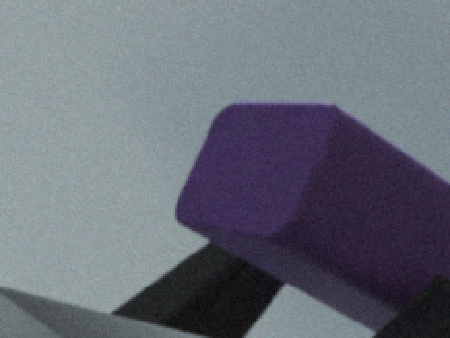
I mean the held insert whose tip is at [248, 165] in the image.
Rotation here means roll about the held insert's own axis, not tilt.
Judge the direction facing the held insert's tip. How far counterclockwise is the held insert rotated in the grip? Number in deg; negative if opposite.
26.9
